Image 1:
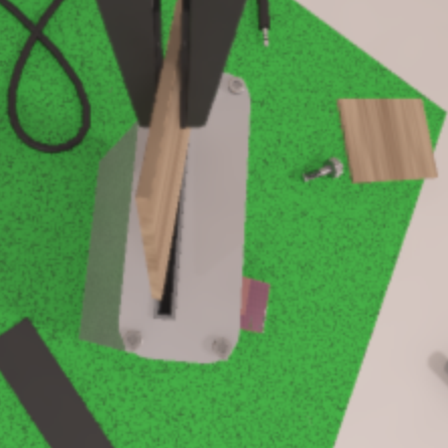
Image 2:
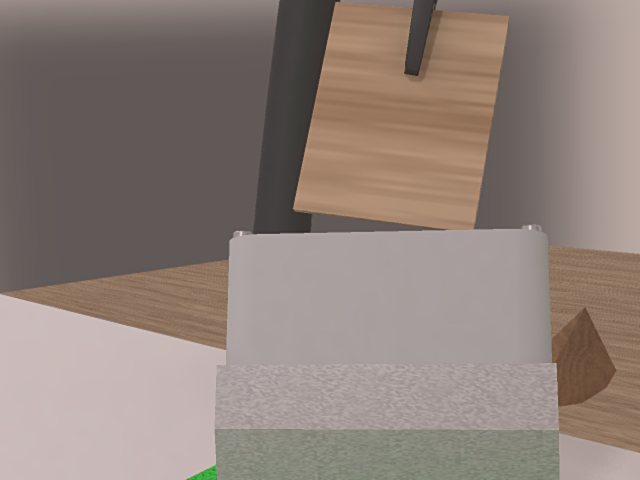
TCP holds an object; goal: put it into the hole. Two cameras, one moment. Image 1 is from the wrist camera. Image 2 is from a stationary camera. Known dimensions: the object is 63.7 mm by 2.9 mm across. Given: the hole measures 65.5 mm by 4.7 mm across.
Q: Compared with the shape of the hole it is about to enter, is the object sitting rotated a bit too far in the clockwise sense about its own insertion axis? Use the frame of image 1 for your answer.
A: Yes
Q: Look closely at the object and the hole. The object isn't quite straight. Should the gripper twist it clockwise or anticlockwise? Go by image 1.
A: anticlockwise
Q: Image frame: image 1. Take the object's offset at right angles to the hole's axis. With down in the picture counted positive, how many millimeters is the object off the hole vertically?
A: -2.8 mm
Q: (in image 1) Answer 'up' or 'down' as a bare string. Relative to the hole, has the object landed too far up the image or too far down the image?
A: up
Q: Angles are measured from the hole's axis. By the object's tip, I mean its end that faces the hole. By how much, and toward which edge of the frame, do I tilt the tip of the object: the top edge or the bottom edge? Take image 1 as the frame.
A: 10.3° toward the top edge
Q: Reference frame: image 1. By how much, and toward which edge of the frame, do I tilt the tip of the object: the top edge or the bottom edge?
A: 10.3° toward the top edge
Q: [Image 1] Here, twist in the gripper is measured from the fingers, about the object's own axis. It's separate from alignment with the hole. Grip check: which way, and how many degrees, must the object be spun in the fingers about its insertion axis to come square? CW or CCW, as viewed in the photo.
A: CCW 9.8°
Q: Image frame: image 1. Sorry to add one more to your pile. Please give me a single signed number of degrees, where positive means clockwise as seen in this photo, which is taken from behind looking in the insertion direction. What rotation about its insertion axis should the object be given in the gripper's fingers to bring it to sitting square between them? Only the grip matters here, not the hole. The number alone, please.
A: -9.8
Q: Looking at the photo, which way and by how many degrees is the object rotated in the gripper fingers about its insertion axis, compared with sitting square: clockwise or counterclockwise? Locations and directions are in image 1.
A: clockwise, 9.8°
